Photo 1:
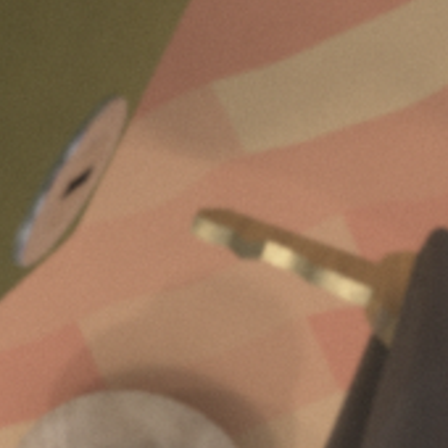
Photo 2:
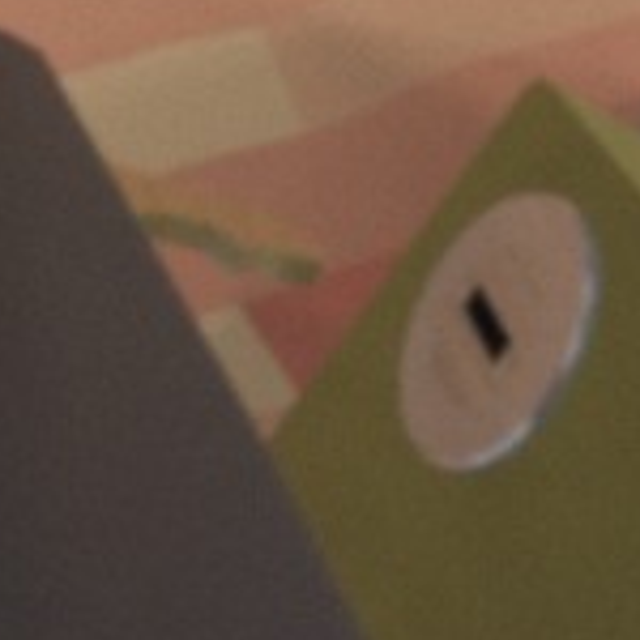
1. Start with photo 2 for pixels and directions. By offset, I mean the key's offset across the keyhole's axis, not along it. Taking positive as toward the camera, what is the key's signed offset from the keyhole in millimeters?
-1.0 mm

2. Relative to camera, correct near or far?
Near

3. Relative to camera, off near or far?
Far

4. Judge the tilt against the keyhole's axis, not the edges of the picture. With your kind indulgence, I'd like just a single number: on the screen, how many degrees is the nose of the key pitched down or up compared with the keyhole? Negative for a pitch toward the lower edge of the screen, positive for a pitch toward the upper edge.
+9°

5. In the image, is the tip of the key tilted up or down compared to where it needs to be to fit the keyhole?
up

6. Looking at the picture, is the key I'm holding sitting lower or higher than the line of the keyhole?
lower

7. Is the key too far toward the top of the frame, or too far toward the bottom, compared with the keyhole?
Too far toward the bottom
